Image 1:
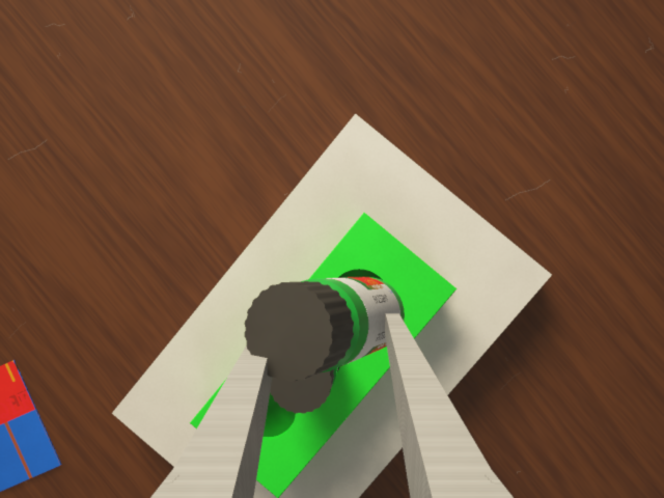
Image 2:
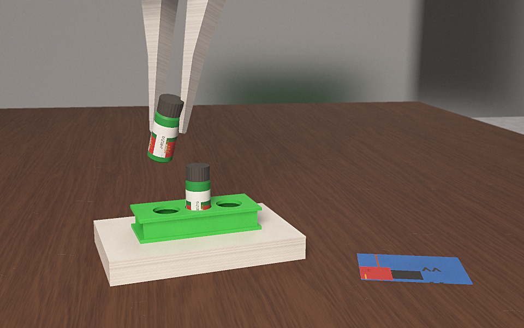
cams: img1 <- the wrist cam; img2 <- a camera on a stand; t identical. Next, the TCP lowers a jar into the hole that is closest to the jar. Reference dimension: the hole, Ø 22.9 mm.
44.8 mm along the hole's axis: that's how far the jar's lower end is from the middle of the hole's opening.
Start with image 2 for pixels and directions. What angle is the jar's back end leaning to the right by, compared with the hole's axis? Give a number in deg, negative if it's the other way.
11.9
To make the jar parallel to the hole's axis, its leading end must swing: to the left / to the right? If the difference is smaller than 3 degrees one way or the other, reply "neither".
right
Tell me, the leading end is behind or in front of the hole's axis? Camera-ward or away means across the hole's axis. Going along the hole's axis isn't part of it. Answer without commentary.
behind
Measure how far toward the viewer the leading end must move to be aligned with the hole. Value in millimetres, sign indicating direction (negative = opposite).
1.5
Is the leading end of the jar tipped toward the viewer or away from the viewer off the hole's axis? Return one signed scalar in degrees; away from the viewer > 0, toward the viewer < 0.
15.0
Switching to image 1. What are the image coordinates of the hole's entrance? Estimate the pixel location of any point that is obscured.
x=359, y=299
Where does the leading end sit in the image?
x=371, y=313
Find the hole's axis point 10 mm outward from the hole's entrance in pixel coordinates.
x=358, y=302
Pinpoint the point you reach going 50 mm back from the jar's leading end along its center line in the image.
x=295, y=329
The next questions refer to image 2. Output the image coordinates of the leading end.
x=159, y=157
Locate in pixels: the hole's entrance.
x=166, y=209
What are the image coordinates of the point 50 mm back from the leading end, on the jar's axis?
x=171, y=103
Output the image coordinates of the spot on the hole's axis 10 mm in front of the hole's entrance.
x=166, y=198
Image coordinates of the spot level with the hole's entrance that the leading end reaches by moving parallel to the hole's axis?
x=161, y=209
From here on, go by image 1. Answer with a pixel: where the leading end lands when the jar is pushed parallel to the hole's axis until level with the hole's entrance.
x=370, y=295
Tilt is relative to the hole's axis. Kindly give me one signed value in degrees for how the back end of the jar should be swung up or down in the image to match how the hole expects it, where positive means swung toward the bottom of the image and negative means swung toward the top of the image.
+4.0°
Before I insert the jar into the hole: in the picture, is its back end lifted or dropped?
Lifted
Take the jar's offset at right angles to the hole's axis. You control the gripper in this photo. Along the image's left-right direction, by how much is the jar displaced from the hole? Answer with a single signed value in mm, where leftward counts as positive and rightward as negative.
-4.4 mm
